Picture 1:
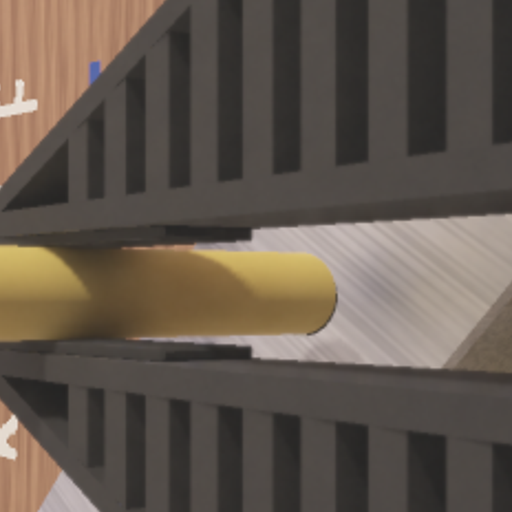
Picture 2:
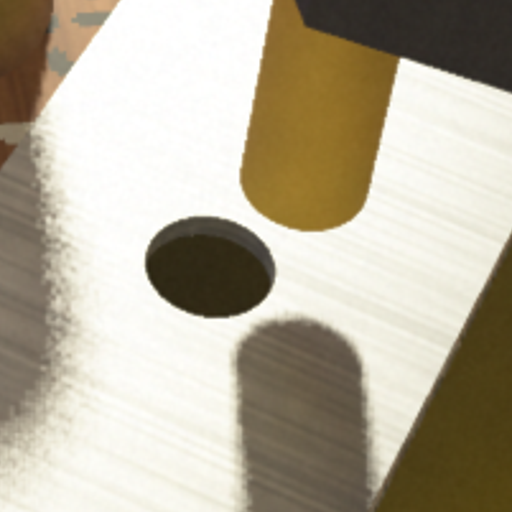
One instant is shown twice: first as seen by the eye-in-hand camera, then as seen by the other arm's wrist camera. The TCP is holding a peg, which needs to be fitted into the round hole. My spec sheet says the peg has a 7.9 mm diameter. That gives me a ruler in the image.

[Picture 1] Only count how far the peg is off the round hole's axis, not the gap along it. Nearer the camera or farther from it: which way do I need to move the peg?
Farther from it.

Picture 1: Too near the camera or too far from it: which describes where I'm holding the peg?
Too near the camera.
